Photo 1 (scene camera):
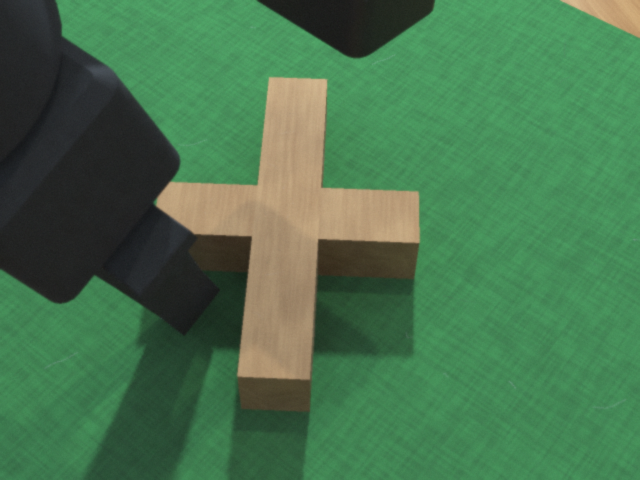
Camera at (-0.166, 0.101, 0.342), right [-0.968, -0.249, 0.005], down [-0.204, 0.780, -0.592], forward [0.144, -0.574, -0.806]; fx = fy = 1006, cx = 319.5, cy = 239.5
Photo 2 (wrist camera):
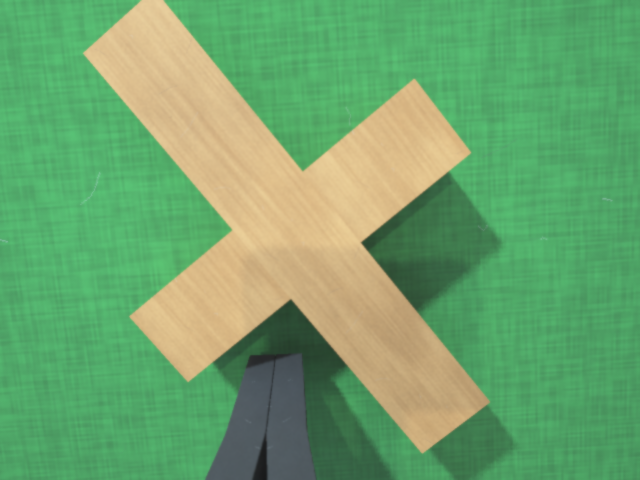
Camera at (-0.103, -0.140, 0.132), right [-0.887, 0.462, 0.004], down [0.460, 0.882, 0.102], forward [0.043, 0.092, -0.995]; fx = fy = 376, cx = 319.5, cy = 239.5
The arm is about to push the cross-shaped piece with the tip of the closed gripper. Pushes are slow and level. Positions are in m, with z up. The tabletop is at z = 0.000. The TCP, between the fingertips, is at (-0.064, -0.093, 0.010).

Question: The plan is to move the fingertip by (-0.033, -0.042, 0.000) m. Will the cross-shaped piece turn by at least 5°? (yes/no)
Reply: no
